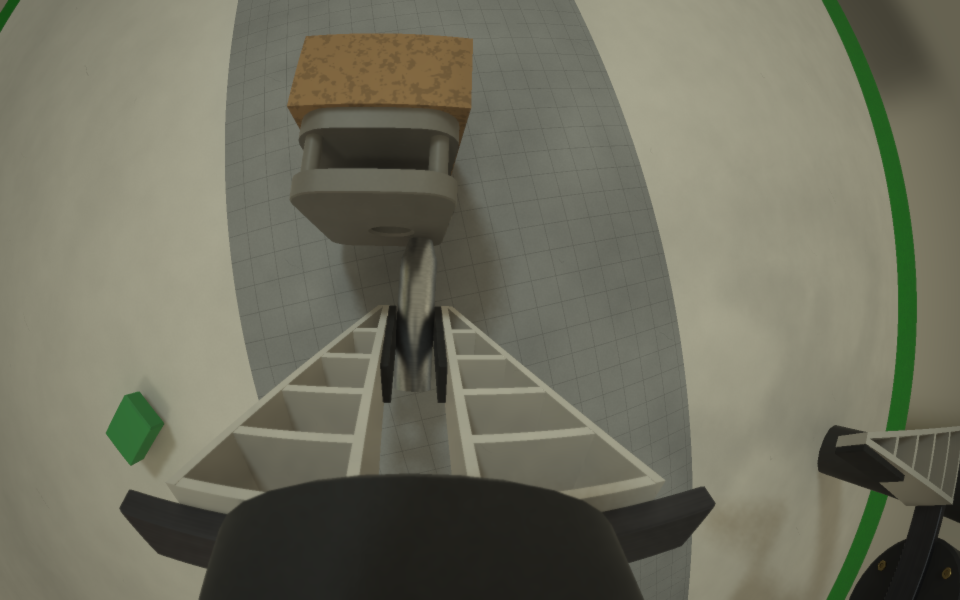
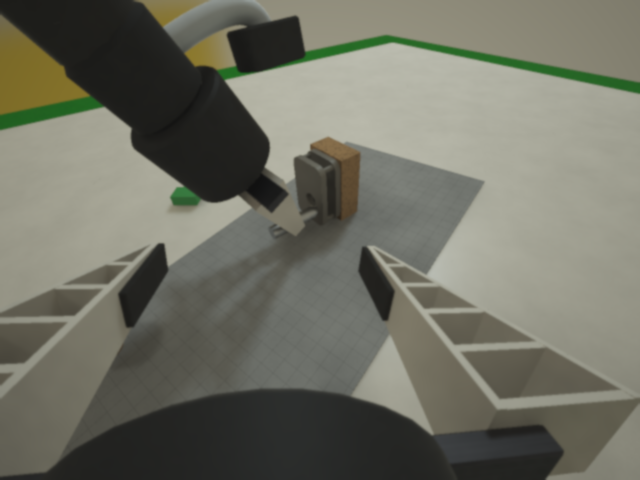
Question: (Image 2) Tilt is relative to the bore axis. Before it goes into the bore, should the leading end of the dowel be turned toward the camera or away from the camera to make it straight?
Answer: away

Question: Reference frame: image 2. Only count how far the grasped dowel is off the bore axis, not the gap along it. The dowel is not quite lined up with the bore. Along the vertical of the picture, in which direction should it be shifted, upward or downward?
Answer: Upward

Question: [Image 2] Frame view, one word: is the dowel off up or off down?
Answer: down

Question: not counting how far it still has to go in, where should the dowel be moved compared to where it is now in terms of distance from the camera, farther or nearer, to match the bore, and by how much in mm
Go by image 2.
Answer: farther, 3.3 mm
